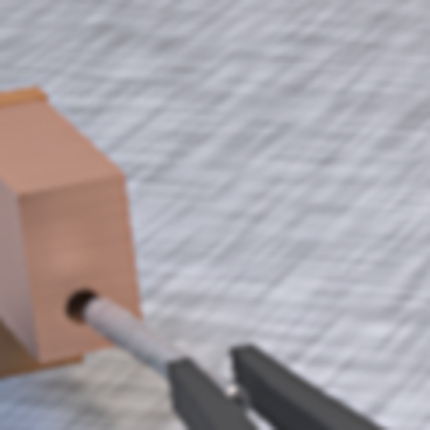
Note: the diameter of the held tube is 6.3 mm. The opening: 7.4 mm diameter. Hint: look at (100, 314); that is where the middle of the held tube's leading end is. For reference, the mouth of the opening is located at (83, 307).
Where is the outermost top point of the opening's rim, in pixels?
(81, 288)
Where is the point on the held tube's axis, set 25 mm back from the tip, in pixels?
(163, 356)
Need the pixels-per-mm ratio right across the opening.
5.2
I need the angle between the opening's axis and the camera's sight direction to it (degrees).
27 deg
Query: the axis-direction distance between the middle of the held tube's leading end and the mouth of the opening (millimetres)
6.4 mm
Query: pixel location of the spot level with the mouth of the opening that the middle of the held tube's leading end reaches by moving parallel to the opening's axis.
(89, 303)
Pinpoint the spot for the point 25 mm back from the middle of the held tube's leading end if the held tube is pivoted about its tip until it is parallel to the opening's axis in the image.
(144, 360)
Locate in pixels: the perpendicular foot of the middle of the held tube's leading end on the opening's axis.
(94, 318)
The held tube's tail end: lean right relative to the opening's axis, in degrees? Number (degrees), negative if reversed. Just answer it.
+8
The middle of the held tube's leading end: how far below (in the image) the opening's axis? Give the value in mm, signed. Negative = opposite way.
-0.5
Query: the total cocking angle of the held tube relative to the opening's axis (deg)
8 deg
